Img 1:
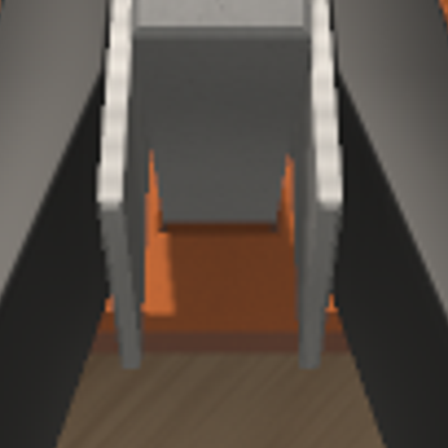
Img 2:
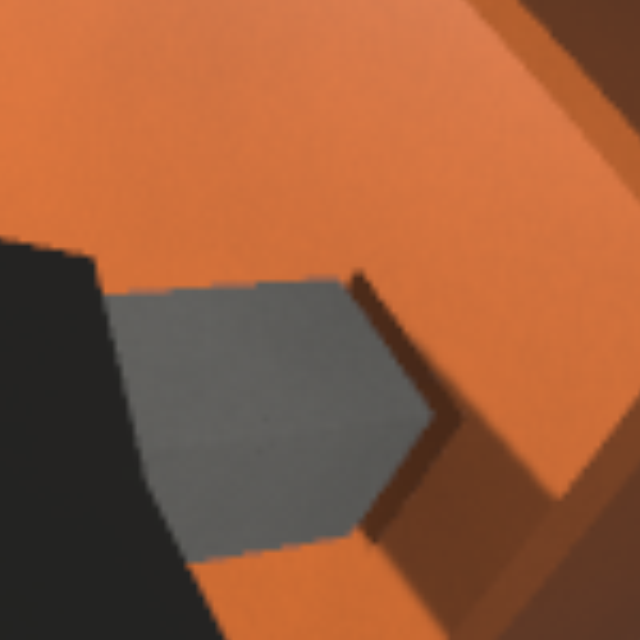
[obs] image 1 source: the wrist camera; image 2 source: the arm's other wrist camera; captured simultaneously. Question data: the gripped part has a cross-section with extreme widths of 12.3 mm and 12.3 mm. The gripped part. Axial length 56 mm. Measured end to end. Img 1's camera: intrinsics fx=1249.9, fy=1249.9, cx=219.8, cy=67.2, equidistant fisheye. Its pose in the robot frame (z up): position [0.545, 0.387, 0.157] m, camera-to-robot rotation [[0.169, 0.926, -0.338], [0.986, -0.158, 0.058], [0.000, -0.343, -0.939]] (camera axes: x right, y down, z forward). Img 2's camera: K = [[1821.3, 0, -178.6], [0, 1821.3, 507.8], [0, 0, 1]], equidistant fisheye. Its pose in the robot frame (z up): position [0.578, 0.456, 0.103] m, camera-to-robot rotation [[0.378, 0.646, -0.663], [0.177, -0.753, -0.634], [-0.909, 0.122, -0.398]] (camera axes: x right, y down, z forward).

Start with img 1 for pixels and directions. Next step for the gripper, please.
It's lined up and straight, so push it straight in.
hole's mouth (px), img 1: x=218, y=174
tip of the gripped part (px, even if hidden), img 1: x=219, y=169
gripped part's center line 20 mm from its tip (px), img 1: x=219, y=114
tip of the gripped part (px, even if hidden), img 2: x=351, y=407
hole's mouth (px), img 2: x=365, y=410
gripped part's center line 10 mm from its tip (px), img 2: x=234, y=421
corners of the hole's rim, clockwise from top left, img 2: x=358, y=271, x=461, y=418, x=370, y=548, x=279, y=404
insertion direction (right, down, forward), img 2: [0.91, -0.12, 0.40]
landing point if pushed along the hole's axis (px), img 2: x=363, y=405
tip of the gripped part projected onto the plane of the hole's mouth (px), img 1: x=219, y=171
